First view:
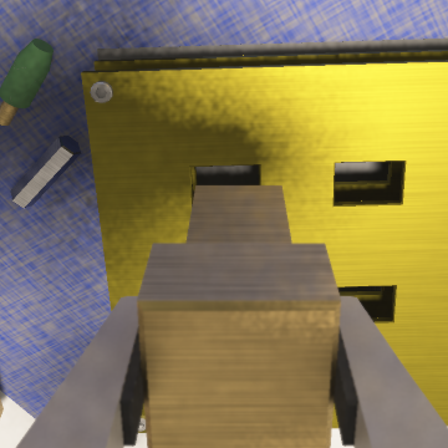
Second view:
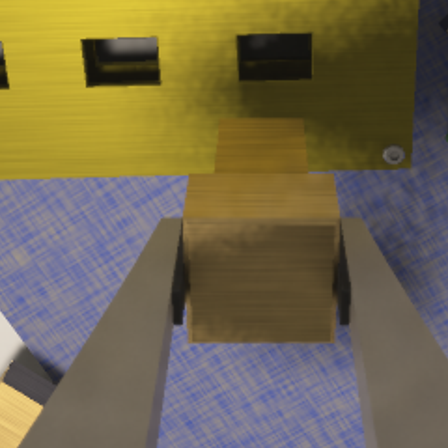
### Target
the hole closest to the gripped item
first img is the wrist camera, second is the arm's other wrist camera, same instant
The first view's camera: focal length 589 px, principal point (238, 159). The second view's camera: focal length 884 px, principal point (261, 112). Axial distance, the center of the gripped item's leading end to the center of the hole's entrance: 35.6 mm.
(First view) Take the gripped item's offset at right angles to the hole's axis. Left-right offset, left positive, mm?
-3.7 mm
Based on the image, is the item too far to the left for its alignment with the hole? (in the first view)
No
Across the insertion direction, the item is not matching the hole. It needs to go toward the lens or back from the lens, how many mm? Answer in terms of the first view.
Back from the lens, 9.2 mm.
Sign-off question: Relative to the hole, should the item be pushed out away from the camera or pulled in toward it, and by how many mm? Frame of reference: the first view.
Out away from the camera, 9.2 mm
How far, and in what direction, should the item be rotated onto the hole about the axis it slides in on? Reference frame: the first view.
1.7 degrees counterclockwise
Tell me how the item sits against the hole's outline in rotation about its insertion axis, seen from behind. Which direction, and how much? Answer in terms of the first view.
Clockwise, 1.7 degrees
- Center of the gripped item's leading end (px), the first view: (238, 211)
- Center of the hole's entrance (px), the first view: (226, 187)
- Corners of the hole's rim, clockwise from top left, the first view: (190, 167), (259, 165), (260, 207), (193, 209)
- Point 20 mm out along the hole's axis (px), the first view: (224, 217)
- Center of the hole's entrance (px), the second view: (275, 58)
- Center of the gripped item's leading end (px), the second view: (261, 143)
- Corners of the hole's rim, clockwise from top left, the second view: (237, 35), (311, 33), (312, 79), (239, 81)
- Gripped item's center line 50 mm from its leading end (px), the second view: (261, 256)
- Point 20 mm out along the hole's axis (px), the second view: (276, 85)
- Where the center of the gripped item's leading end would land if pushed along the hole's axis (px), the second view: (261, 87)
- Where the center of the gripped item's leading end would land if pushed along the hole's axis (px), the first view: (238, 159)
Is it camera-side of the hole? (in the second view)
No.
